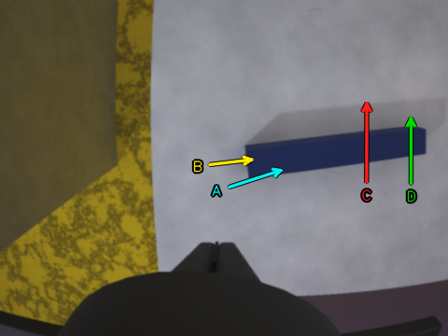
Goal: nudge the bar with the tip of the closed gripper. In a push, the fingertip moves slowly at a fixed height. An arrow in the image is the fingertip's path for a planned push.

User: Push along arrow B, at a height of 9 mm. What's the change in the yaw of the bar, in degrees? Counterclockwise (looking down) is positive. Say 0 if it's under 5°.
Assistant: 0
